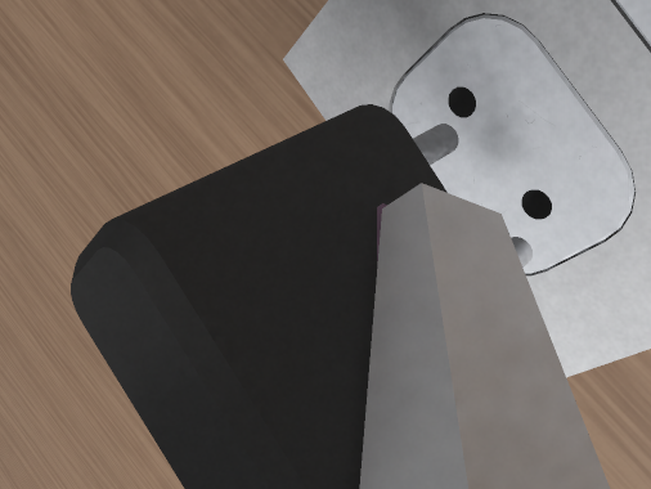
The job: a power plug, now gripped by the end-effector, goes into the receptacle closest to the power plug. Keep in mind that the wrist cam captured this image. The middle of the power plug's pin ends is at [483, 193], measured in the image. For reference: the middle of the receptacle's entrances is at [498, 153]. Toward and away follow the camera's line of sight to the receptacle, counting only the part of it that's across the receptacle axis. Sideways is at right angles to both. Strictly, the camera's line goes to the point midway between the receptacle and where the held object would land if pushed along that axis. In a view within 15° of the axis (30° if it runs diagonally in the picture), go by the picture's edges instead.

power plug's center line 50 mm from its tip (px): [230, 368]
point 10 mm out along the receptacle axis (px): [463, 175]
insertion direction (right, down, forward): [0.69, -0.41, 0.60]
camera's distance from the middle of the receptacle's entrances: 11.6 cm
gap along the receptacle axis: 8.9 mm
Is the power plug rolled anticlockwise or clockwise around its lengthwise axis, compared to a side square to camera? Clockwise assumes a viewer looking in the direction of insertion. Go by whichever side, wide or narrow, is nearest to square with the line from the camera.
clockwise
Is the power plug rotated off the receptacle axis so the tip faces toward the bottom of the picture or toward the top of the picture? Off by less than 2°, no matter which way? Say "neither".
neither
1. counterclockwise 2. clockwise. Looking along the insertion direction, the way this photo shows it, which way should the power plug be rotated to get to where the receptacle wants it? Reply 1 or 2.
1
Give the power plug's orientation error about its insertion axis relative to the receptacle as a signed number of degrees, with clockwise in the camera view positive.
3°
